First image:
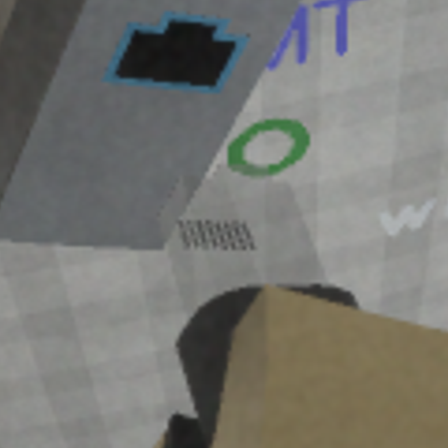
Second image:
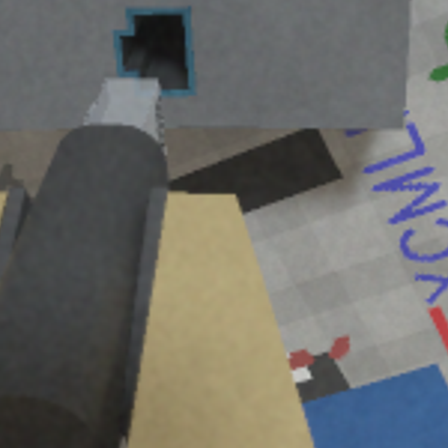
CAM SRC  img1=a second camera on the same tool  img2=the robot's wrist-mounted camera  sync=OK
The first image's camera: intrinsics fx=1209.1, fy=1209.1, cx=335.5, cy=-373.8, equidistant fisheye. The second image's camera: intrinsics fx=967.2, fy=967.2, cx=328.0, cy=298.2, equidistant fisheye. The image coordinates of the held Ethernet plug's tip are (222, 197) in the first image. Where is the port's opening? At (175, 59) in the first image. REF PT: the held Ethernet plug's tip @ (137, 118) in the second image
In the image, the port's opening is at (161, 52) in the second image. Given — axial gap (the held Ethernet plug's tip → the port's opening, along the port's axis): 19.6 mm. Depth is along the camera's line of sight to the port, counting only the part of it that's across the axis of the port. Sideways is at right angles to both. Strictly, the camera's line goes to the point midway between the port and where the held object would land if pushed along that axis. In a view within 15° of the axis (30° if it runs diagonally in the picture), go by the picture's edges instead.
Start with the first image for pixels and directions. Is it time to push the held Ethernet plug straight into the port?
Yes. It's lined up and straight, so slide it straight in.
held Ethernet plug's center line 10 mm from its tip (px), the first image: (250, 278)
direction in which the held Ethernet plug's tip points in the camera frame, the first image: [-0.32, -0.44, 0.84]
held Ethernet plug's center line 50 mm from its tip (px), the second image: (44, 406)
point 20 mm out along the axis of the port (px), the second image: (136, 120)
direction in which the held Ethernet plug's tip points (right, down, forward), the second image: [0.01, -0.64, 0.76]
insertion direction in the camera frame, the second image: [0.01, -0.64, 0.77]
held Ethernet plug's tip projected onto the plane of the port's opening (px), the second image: (161, 52)
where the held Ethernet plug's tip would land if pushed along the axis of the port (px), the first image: (176, 59)
